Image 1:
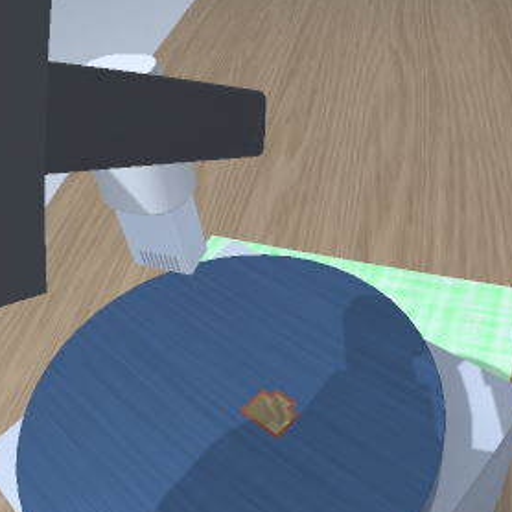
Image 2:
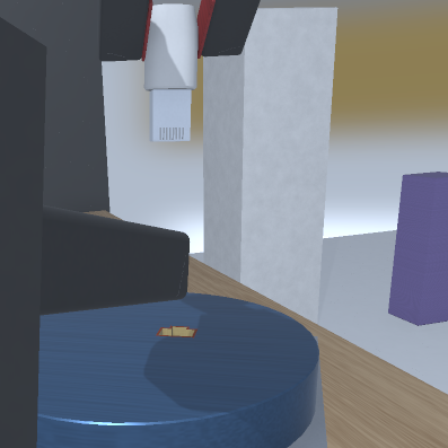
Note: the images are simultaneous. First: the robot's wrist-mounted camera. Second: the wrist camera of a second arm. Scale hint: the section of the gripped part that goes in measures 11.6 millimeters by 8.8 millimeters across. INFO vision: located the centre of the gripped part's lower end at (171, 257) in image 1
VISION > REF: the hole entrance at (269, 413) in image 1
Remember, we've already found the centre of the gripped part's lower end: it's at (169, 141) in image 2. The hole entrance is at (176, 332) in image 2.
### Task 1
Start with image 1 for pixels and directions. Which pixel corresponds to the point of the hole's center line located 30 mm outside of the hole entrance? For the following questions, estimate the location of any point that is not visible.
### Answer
(244, 348)
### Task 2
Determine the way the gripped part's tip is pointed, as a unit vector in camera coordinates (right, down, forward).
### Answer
[0.17, 0.79, 0.59]
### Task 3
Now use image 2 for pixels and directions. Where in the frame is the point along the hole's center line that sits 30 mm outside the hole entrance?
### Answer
(175, 251)
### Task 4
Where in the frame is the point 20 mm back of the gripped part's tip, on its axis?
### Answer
(170, 72)
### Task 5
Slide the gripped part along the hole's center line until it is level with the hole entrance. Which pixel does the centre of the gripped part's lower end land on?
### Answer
(173, 340)
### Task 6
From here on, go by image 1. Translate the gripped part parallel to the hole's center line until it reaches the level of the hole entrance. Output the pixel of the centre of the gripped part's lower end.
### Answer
(250, 434)
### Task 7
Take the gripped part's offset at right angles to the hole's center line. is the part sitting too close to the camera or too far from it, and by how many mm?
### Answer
too close to the camera, 3.8 mm
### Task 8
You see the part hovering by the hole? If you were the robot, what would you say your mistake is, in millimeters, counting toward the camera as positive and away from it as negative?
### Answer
+3.8 mm
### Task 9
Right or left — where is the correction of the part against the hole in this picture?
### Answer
Right
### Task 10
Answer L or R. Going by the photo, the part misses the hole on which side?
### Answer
L
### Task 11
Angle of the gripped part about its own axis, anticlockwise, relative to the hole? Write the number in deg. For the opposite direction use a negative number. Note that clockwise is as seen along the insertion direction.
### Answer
22
